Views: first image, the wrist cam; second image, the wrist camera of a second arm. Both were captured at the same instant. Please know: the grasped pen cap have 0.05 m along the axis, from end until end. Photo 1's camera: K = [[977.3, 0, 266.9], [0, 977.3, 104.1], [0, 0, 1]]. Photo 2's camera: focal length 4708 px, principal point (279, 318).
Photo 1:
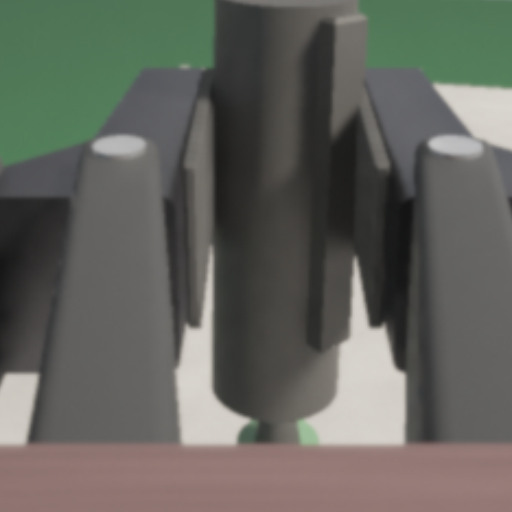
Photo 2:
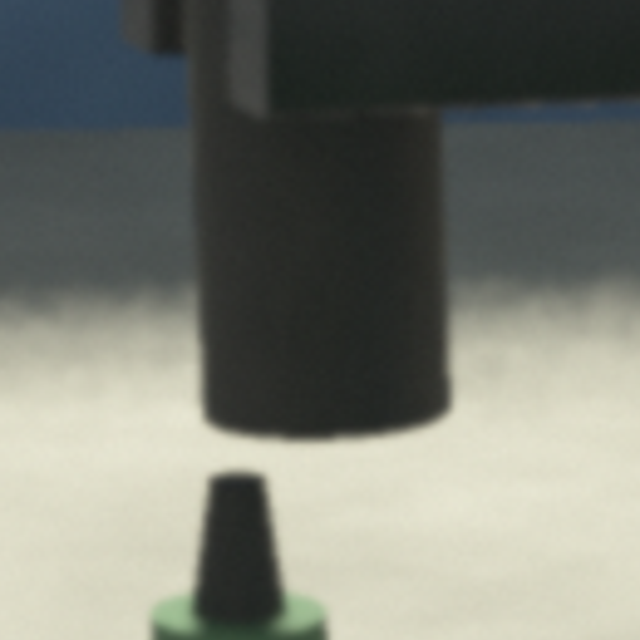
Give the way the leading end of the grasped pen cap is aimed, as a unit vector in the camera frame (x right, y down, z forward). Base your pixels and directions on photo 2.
[0.04, 0.98, 0.19]
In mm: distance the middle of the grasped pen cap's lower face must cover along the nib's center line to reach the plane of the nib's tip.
4 mm
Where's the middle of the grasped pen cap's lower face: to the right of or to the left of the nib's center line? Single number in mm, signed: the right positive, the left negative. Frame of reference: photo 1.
0
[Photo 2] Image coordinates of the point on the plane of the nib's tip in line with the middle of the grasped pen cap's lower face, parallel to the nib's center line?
(327, 472)
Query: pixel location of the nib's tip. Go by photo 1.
(277, 384)
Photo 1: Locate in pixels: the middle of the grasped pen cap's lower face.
(274, 386)
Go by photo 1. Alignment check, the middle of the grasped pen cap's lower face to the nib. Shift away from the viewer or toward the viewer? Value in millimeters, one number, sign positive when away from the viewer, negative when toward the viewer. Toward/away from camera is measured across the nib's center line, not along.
6
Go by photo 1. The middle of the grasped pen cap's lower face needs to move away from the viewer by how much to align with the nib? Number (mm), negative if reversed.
6
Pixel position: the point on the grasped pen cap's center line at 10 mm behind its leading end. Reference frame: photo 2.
(321, 261)
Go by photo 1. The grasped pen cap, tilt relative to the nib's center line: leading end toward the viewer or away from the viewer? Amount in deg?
1.3° toward
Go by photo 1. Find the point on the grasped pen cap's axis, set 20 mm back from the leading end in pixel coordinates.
(278, 241)
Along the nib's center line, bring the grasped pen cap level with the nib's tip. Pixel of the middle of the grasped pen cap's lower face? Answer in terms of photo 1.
(274, 411)
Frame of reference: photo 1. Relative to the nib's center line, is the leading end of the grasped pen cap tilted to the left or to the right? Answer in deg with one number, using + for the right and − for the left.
-1.4
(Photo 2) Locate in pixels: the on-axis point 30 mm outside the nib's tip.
(232, 8)
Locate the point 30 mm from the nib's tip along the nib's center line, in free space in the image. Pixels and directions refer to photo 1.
(278, 175)
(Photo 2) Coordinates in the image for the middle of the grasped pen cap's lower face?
(327, 415)
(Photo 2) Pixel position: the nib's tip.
(237, 477)
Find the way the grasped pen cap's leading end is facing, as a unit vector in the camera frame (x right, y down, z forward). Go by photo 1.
[-0.02, 0.96, 0.29]
